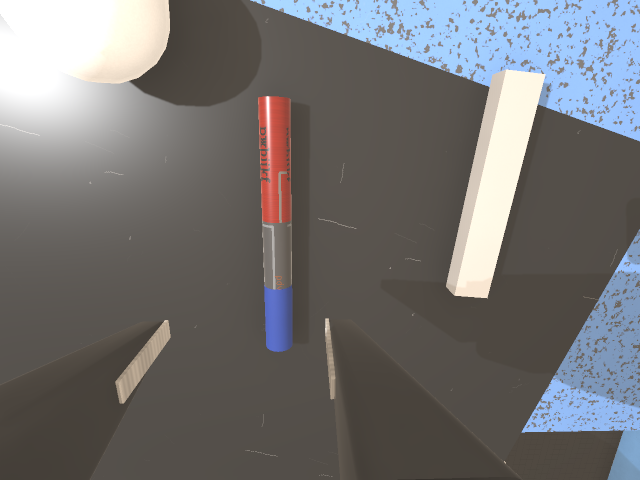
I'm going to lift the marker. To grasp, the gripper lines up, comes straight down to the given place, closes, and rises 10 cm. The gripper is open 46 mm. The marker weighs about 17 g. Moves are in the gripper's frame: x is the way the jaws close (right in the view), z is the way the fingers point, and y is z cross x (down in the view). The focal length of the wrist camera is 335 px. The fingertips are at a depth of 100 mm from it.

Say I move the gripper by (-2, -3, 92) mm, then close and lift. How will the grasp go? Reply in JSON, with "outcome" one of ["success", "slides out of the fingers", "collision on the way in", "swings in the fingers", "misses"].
{"outcome": "success"}

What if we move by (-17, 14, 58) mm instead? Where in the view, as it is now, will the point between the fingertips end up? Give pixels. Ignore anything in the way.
(235, 290)

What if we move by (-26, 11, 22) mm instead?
(189, 323)
